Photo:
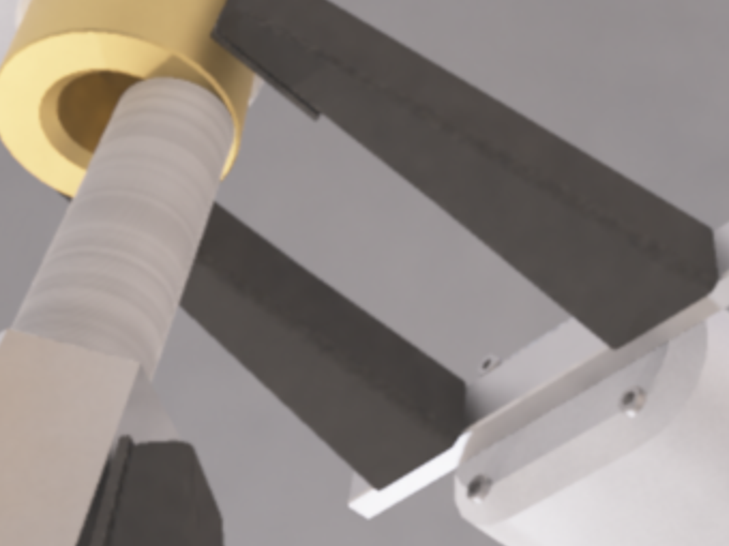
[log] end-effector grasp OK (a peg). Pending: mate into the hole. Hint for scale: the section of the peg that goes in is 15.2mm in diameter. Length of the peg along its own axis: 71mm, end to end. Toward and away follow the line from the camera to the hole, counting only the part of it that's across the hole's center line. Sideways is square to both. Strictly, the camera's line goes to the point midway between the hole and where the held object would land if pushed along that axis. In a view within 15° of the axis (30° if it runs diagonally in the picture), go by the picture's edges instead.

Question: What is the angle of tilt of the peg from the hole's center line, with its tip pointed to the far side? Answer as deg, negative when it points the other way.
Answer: 1
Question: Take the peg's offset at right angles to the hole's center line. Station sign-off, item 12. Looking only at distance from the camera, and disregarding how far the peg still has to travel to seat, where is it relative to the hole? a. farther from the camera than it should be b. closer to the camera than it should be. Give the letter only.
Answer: b
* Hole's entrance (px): (116, 127)
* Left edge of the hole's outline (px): (53, 108)
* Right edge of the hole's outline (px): (178, 144)
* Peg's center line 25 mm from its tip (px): (122, 256)
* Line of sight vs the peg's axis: 41 degrees
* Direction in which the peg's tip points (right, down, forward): [0.01, -0.65, 0.76]
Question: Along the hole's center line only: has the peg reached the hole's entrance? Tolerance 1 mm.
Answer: Yes
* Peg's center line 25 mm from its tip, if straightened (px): (136, 264)
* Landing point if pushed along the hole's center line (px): (177, 121)
